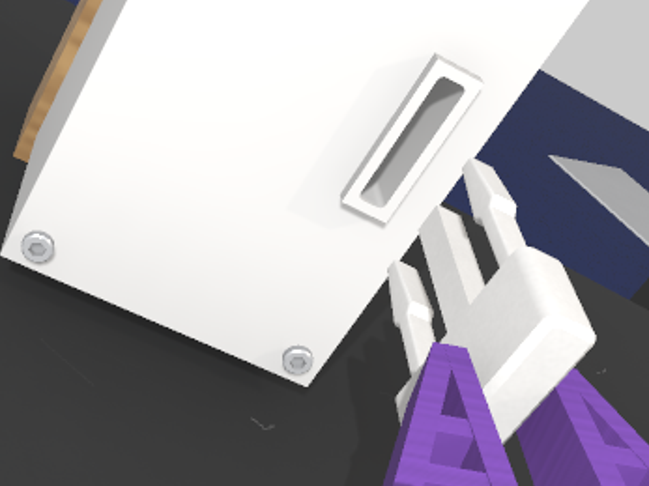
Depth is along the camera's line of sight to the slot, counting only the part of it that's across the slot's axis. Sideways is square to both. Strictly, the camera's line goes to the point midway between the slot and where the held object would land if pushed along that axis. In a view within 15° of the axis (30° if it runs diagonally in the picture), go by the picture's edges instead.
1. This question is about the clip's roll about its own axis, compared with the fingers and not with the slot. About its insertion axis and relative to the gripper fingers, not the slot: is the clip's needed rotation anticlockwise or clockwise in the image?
anticlockwise
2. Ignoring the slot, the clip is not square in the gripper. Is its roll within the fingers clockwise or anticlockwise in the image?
Clockwise
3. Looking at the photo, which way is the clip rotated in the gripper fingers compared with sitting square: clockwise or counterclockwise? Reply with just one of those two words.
clockwise
